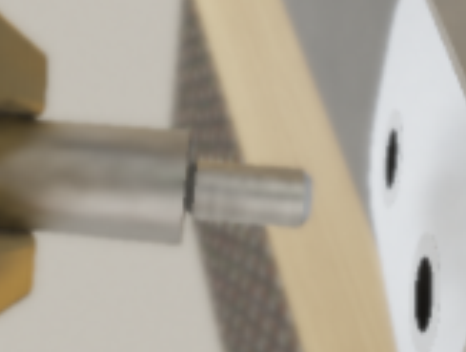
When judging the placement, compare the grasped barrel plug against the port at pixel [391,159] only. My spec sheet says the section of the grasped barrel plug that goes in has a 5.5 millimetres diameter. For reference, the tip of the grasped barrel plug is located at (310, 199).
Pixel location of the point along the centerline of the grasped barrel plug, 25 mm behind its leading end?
(37, 175)
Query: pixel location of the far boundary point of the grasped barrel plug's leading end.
(307, 198)
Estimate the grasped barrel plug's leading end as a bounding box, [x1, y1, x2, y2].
[307, 177, 313, 220]
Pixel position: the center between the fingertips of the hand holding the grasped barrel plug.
(12, 172)
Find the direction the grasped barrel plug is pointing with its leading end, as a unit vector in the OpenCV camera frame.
[0.98, 0.08, -0.18]
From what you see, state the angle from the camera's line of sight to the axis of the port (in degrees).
79°
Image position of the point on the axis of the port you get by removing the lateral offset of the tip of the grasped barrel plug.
(305, 153)
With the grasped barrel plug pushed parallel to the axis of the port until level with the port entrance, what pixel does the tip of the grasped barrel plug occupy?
(404, 205)
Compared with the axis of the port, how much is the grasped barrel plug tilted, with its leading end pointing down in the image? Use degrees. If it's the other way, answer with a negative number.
+1
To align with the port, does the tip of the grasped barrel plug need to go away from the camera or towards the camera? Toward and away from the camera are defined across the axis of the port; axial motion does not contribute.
Away
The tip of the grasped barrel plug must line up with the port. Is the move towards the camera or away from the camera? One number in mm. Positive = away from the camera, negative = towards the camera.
+7
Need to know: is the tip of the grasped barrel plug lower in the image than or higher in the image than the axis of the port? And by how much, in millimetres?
Lower, 4 mm
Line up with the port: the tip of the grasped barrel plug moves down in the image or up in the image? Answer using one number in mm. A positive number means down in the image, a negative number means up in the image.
-4
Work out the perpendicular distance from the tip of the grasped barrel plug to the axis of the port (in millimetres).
8 mm
